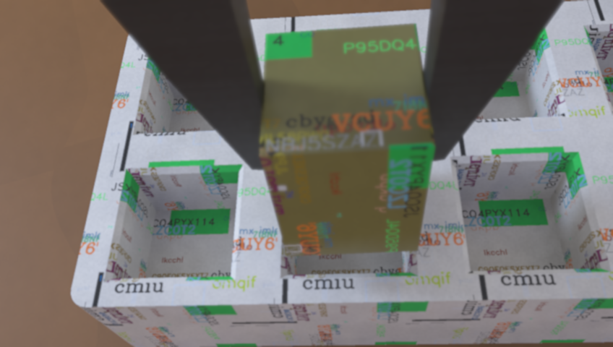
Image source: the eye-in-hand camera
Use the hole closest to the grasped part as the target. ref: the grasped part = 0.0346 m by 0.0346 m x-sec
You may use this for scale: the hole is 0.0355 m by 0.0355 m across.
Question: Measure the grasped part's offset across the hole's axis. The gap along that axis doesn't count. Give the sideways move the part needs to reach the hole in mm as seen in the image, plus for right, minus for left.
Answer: -1 mm
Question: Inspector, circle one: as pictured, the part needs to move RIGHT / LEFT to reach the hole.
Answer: Left
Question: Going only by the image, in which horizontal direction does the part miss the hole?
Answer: Rightward
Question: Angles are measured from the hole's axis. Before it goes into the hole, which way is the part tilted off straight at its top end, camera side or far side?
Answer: Far side
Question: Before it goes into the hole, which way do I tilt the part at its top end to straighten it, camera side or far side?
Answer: Camera side
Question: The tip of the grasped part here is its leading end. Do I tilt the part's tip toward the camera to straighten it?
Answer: No.
